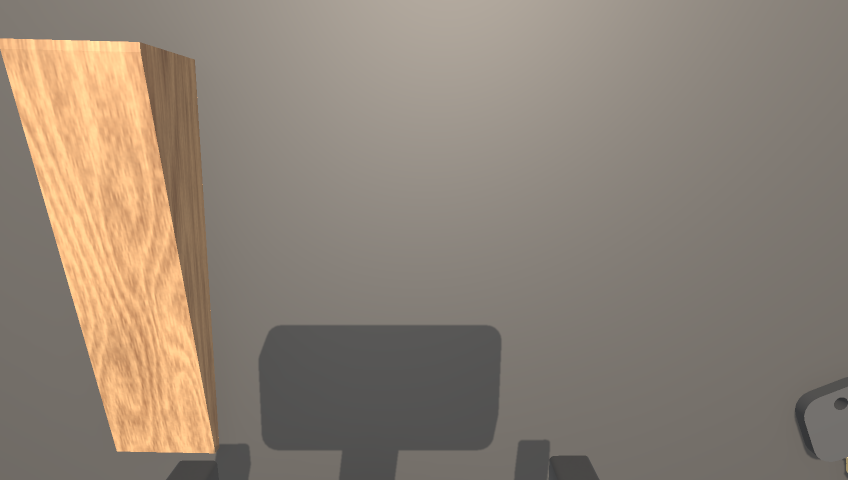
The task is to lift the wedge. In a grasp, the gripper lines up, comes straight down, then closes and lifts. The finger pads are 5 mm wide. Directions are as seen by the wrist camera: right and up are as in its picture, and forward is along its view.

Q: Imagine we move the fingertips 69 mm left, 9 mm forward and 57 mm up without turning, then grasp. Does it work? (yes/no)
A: yes
